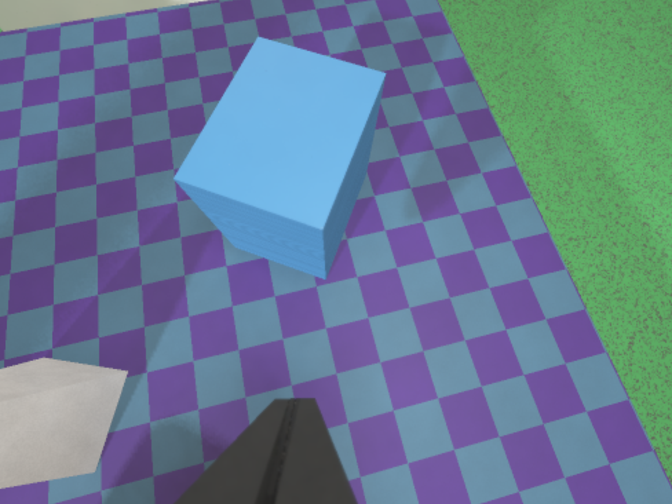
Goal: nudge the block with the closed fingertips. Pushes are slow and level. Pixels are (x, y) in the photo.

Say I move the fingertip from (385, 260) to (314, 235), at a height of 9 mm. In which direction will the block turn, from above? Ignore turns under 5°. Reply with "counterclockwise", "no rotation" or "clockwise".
clockwise

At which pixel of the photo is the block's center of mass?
(297, 176)
